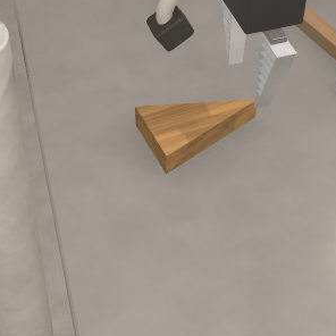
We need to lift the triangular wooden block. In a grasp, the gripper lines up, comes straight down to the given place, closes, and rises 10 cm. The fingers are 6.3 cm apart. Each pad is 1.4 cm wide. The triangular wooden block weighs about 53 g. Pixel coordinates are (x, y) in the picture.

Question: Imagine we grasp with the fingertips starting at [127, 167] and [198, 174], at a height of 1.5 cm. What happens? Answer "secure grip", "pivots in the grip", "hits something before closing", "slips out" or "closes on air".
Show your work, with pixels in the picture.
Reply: Way in: clear.
Between the pads: nothing. They close 0.4 cm to the side of it.
Answer: closes on air
